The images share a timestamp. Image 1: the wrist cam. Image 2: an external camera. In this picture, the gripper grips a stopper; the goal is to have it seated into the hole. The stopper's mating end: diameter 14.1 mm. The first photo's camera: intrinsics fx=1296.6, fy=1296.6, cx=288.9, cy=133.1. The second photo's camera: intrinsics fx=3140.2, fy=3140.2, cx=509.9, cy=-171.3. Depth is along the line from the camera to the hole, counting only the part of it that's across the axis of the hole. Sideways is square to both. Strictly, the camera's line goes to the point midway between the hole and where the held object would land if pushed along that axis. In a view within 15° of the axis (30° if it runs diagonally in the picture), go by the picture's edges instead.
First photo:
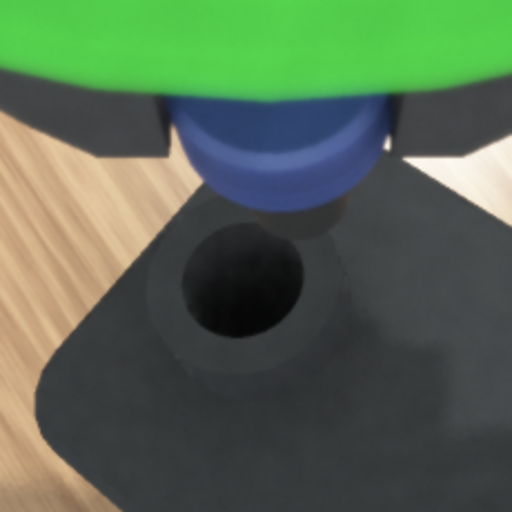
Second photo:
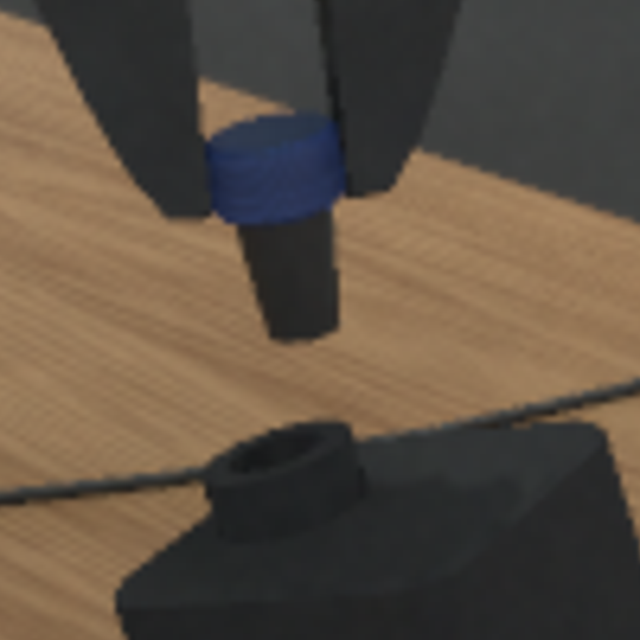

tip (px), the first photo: (298, 192)
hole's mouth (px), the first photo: (242, 278)
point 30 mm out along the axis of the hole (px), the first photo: (176, 155)
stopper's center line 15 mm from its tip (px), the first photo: (288, 133)
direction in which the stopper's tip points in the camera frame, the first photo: [0.07, 0.41, 0.91]
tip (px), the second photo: (304, 329)
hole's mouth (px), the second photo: (275, 451)
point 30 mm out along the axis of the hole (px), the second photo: (215, 258)
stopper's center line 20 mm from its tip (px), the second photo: (280, 200)
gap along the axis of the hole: 15.1 mm
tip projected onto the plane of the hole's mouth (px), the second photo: (334, 426)
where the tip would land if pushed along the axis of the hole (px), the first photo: (321, 251)
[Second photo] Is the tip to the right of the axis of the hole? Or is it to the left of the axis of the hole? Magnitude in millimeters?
9.2 mm right
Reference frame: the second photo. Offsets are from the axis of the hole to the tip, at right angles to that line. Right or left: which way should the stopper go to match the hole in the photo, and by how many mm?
Left, 9.2 mm
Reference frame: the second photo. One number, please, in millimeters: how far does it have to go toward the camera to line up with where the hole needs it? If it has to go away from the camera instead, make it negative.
+2.8 mm
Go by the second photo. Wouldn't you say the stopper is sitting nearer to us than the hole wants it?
No
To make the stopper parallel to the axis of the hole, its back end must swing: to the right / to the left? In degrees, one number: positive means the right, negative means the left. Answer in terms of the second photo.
-6
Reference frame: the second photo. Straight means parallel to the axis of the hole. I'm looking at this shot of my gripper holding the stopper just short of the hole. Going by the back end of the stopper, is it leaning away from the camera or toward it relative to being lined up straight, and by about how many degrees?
Toward the camera, 5°
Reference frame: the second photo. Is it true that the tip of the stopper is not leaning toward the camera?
Yes
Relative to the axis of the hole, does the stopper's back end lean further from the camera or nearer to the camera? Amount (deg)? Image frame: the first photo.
7° nearer
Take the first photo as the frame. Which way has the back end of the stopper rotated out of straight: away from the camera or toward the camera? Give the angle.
Toward the camera, 7°
